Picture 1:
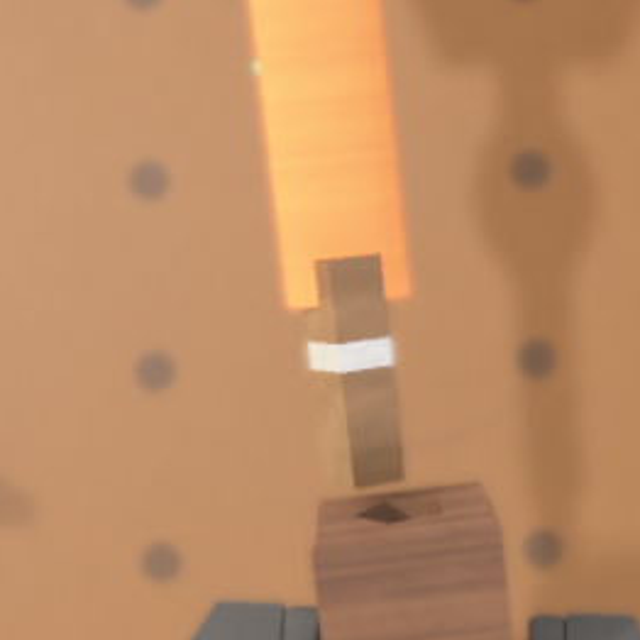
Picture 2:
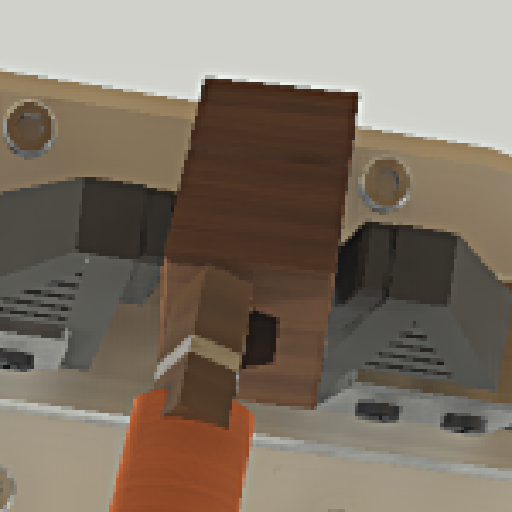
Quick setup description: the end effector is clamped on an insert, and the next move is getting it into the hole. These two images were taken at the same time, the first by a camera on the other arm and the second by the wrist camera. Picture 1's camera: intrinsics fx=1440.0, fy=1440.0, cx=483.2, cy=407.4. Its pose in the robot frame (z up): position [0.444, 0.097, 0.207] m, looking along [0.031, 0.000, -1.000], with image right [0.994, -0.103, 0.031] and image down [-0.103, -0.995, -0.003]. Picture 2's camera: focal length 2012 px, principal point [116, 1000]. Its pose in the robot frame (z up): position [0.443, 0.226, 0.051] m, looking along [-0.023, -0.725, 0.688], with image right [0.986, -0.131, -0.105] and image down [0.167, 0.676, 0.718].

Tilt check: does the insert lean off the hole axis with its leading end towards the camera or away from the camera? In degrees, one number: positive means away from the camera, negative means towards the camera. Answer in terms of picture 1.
0

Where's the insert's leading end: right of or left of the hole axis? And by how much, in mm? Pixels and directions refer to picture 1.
left, 1.9 mm

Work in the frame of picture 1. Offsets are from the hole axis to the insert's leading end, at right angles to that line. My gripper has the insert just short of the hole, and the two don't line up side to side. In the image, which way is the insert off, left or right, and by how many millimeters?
Left, 1.9 mm

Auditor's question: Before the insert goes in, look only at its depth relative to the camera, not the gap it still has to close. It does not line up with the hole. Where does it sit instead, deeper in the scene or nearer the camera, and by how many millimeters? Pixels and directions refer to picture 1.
Deeper in the scene, 3.7 mm

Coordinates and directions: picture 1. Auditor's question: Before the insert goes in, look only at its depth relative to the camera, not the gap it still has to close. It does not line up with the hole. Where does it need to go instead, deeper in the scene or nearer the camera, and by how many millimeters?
Nearer the camera, 3.7 mm
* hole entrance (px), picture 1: [401, 510]
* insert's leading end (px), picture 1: [369, 478]
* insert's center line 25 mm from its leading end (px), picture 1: [325, 95]
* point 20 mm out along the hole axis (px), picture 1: [367, 197]
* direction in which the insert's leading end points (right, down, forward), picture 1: [0.10, 0.98, 0.19]
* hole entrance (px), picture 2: [241, 337]
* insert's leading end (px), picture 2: [216, 300]
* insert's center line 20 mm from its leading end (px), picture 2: [177, 493]
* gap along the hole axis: 1.4 mm
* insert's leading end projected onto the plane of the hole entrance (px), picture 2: [218, 288]
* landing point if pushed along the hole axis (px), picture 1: [371, 499]
